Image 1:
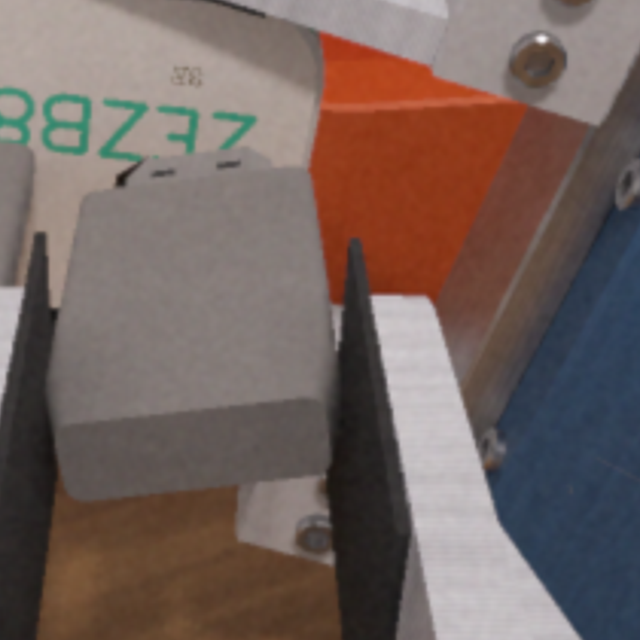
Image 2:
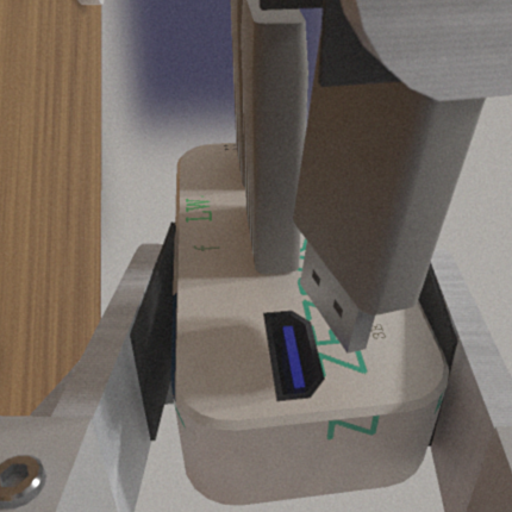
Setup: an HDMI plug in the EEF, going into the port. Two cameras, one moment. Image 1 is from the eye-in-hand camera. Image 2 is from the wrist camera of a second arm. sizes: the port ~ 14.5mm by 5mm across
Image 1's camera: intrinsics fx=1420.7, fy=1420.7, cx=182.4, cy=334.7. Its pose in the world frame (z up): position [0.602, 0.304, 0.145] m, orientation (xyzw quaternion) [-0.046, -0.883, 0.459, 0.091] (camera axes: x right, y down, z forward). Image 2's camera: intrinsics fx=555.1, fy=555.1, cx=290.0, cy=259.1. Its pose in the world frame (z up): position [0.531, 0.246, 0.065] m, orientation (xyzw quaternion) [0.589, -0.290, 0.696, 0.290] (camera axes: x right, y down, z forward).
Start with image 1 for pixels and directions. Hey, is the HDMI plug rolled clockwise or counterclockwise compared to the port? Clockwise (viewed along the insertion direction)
Counterclockwise

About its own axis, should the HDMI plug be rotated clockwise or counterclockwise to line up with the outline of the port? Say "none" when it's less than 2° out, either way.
Clockwise
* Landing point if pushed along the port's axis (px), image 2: [333, 346]

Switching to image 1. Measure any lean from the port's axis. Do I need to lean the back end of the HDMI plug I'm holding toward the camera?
No.

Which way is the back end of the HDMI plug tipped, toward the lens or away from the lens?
Toward the lens
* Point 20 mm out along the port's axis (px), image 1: [193, 301]
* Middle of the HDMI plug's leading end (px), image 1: [199, 173]
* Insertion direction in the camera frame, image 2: [-0.03, 0.78, 0.62]
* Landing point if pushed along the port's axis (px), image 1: [199, 143]
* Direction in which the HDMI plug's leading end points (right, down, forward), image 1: [0.02, -0.49, 0.87]
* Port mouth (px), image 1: [194, 192]

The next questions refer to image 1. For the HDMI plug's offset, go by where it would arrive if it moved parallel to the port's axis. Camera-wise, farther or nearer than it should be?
Nearer

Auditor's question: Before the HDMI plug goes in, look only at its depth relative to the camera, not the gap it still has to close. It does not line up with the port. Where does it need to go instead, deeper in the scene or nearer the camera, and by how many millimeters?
Deeper in the scene, 5.6 mm
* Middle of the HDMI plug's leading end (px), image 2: [336, 314]
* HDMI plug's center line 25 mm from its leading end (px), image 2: [376, 140]
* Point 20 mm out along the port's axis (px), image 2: [298, 233]
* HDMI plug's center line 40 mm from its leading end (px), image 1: [194, 392]
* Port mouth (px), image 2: [293, 351]

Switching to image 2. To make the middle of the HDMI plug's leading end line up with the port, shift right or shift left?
Left

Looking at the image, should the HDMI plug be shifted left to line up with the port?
Yes
